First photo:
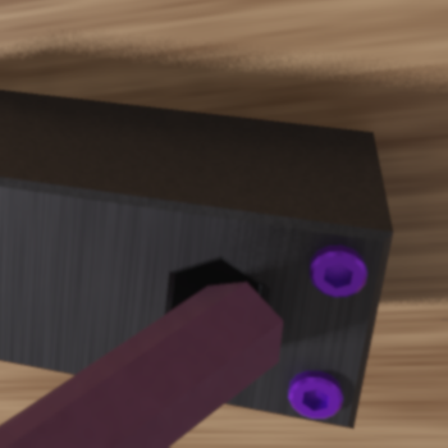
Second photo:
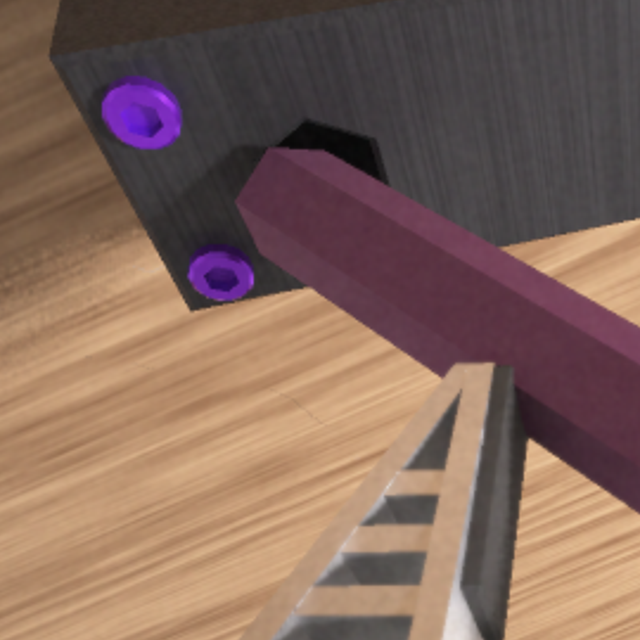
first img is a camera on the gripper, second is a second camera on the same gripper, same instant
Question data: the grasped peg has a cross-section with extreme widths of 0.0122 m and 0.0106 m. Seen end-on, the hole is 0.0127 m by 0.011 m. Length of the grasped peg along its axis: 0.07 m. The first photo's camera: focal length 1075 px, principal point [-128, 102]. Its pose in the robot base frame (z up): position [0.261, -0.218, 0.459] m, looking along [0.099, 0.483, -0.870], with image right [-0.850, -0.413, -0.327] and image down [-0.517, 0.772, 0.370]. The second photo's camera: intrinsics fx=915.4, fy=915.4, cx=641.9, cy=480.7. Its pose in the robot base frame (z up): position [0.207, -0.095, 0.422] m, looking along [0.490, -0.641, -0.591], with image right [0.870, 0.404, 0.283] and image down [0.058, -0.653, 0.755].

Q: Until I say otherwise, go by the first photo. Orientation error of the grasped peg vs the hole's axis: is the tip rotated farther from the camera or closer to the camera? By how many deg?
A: 1 degree closer
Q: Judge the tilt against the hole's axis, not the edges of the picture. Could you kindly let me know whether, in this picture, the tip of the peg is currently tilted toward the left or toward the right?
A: The tip is tilted toward the right.
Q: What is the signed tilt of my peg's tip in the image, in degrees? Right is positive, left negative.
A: 31°
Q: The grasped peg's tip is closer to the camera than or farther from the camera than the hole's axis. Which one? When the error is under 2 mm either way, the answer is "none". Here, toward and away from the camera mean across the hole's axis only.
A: none
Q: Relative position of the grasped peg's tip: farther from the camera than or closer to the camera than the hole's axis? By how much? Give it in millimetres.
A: 0.5 mm farther
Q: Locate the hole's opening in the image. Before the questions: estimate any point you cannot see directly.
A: [215, 303]
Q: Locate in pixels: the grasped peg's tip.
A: [244, 322]
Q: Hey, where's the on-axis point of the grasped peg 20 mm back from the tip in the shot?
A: [144, 393]
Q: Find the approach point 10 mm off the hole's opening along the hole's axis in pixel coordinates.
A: [211, 347]
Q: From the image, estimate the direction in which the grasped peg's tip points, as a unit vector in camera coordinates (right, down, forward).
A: [0.77, -0.30, 0.56]
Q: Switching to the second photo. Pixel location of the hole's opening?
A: [325, 180]
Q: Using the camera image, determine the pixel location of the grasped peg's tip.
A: [290, 201]
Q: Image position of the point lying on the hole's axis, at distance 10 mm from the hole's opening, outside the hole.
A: [333, 238]
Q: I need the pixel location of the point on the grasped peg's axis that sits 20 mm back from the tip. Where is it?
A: [414, 278]
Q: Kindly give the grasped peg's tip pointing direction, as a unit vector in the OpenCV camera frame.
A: [-0.74, -0.49, 0.46]
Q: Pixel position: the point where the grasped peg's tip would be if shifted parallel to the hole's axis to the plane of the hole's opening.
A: [289, 185]
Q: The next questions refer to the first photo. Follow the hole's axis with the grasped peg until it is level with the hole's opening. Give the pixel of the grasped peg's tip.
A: [244, 310]
